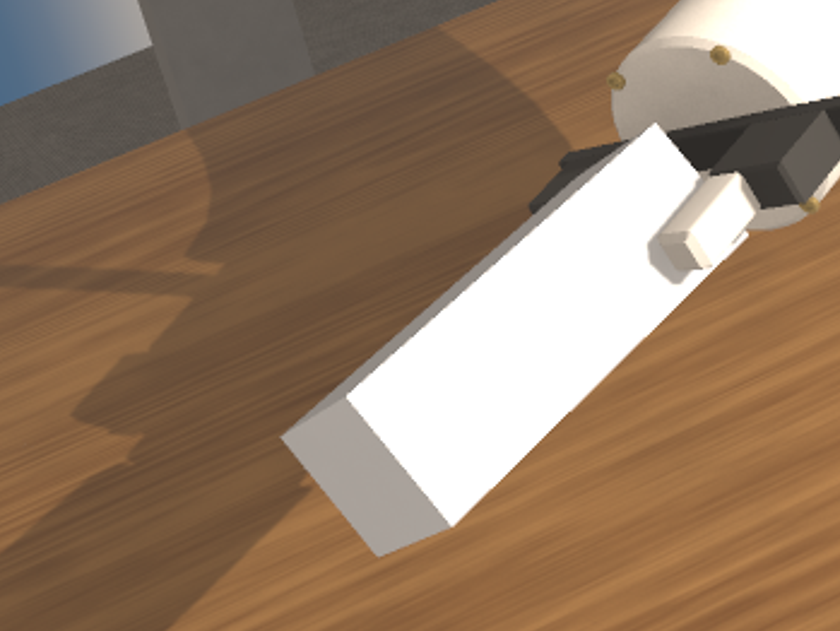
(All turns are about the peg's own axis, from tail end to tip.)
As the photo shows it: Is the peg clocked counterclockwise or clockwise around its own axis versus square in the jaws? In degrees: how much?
counterclockwise, 17°
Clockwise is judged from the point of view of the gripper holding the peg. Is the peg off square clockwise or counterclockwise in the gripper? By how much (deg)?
clockwise, 17°
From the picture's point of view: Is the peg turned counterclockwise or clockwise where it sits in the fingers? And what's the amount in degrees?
counterclockwise, 17°
